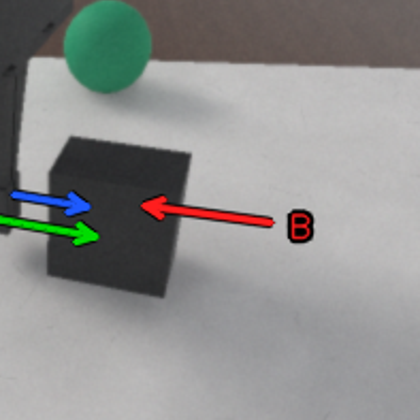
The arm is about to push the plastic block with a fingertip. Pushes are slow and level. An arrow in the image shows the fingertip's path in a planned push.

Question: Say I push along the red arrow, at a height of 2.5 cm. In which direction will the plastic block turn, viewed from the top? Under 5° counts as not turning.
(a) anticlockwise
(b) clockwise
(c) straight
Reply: c
